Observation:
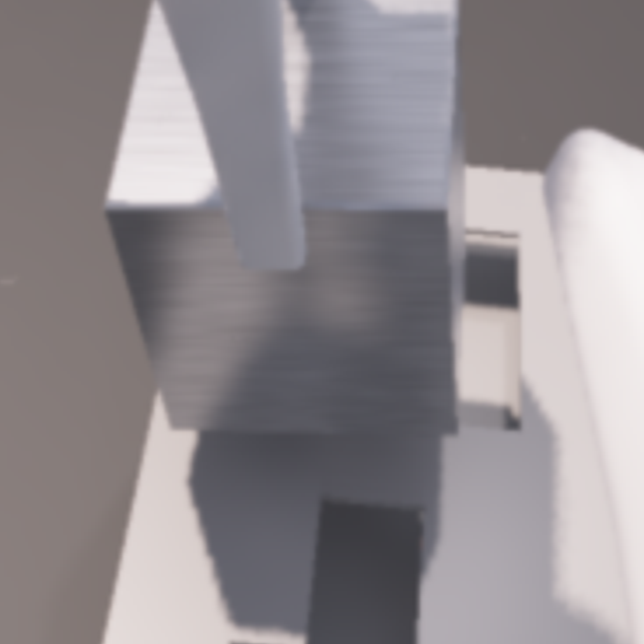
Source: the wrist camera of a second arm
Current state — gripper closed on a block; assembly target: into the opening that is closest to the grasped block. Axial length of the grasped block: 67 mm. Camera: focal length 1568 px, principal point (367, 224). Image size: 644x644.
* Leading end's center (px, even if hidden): (325, 319)
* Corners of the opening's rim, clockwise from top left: (269, 208), (520, 233), (521, 431), (237, 403)
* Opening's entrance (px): (387, 313)
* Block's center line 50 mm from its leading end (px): (300, 151)
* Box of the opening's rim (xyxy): [237, 208, 521, 431]
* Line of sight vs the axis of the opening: 43°
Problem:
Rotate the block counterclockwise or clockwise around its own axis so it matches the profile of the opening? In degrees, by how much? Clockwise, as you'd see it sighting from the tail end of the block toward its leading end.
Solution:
0°
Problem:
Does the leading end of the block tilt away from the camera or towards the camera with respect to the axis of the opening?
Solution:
Away
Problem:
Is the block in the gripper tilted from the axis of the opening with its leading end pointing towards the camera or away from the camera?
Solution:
Away
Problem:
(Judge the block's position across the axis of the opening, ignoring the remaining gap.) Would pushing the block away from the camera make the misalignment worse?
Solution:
No
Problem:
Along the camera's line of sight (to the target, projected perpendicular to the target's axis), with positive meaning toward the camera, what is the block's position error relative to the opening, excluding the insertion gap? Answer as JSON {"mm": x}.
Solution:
{"mm": 19.0}
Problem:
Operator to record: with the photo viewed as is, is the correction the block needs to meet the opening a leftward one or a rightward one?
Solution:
Rightward
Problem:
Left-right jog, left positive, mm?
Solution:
-12.9 mm
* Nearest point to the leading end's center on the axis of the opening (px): (394, 260)
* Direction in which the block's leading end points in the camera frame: [0.07, 0.65, 0.76]
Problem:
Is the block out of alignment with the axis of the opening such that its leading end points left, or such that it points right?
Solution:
Right
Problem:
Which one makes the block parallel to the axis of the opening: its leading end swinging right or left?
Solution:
Left
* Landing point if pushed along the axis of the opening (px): (321, 372)
